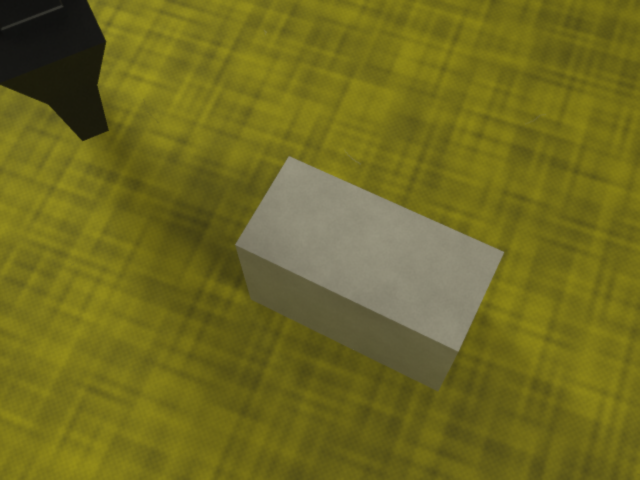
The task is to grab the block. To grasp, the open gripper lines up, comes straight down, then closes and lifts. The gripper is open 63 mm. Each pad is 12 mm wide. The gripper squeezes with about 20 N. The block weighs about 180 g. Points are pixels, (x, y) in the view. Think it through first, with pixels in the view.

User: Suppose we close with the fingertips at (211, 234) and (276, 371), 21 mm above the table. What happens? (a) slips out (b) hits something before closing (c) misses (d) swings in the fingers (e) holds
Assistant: Way in: clear.
The fingers overlap it by 36 mm from their tips.
They meet a corner or a slope.
That's too steep for friction to hold.
Answer: a
